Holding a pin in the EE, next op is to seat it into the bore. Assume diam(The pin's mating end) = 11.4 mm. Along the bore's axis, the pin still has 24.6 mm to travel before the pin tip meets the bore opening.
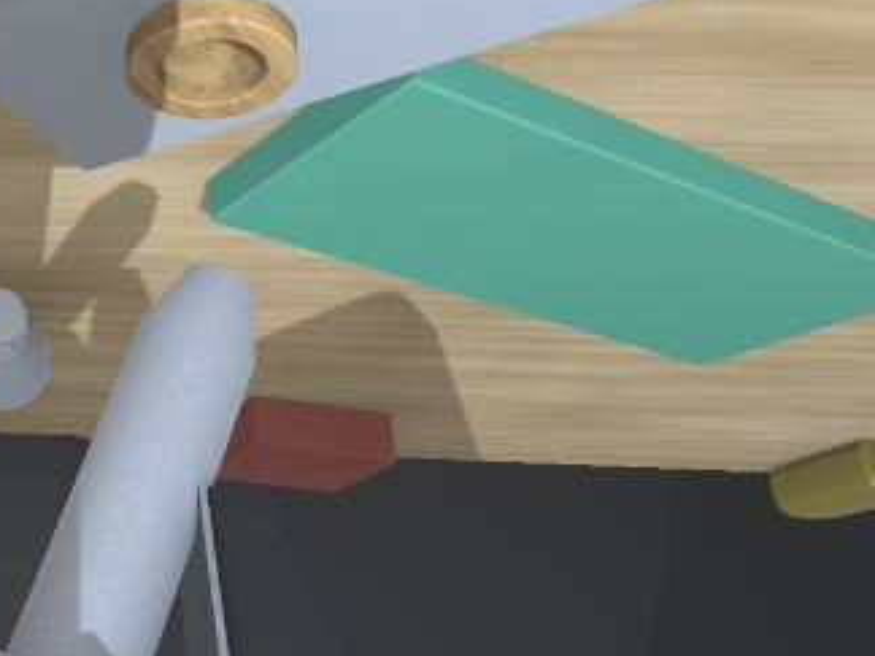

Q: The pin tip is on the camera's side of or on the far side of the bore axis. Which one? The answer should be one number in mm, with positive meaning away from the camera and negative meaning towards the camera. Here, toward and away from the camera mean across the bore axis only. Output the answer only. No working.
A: 0.8
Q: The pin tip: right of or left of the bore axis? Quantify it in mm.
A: left, 0.2 mm
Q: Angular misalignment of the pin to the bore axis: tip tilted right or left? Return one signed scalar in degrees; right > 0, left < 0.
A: 20.4
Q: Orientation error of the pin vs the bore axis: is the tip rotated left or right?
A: right
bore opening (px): (211, 74)
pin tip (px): (219, 283)
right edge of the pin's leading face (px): (253, 292)
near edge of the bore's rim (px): (209, 41)
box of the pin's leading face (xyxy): [186, 263, 253, 301]
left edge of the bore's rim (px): (157, 78)
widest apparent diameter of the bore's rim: 109 px
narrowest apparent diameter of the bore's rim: 63 px
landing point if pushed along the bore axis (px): (210, 78)
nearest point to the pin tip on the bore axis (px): (220, 279)
